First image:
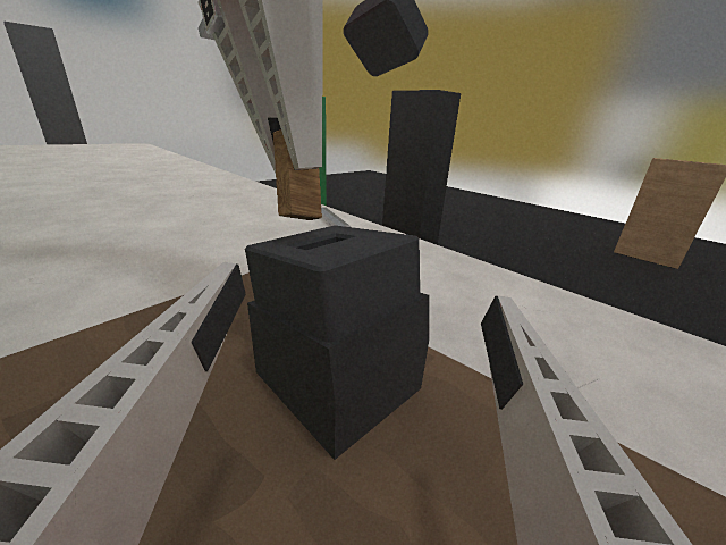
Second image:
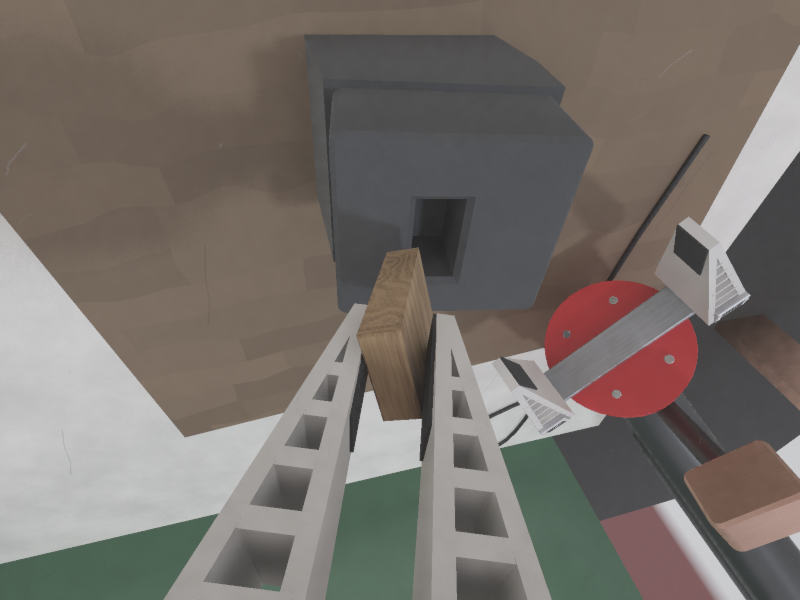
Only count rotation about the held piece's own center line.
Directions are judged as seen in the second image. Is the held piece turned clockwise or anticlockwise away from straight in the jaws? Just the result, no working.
anticlockwise

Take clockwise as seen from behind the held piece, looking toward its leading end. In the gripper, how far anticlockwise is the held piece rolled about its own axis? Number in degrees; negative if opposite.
18

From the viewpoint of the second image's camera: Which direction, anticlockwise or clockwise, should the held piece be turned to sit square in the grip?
clockwise

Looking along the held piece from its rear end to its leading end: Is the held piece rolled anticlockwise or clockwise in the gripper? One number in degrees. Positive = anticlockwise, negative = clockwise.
18
